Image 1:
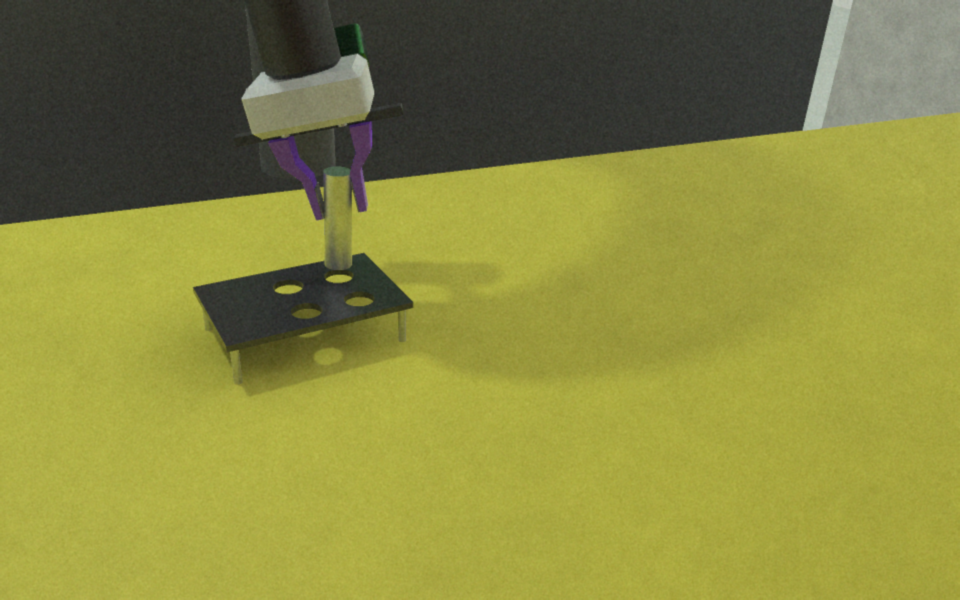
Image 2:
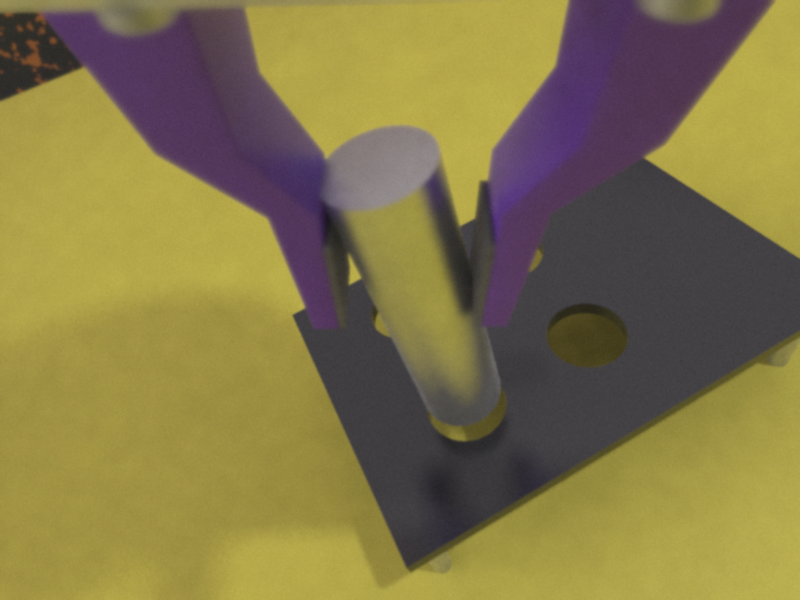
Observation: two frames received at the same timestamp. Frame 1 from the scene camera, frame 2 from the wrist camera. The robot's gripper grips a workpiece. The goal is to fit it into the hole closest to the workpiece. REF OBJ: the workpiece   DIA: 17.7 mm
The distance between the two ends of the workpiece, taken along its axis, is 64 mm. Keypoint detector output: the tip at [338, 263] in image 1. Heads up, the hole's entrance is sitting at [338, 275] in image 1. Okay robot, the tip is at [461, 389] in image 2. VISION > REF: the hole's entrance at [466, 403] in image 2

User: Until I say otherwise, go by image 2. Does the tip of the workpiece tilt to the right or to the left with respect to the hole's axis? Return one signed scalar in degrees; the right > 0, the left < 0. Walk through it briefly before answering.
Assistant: Tip at [461, 389]
50 mm back along its center line: [403, 236]
If it were straight, that would be at [414, 234]
The difference has a component of 11.5 px to the left
At about 6.42 px/mm, that's 11.5 / 6.42 = 1.8 mm
Its back end leans asin(1.8 / 50) = 2° that way, so its tip points to the right
So: 2

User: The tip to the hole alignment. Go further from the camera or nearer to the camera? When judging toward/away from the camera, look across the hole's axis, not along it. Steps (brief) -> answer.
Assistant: Image 2: tip at [461, 389], hole at [466, 403]
Image 1: tip at [338, 263], hole at [338, 275]
Let g be the gap along the axis, d the offset away from image 2's camera, and s the offset to the right in image 2
s ≈ -0.1 mm
In image 2 it looks 3.1 mm out along the axis: 0.47 g + 0.88 d = 3.1
In image 1 it looks 7.8 mm out along the axis: 0.89 g - 0.46 d - 0.04 s = 7.8
Solving: g = 8.3 mm, d = -0.9 mm
So: Further
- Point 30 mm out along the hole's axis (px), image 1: [336, 234]
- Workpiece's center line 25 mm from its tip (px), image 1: [338, 229]
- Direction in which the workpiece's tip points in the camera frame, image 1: [-0.08, 0.87, 0.48]
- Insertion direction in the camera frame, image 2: [0.23, 0.61, 0.76]
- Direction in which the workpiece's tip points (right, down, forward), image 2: [0.27, 0.60, 0.75]
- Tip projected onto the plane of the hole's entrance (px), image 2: [466, 406]
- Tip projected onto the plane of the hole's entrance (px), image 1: [338, 275]
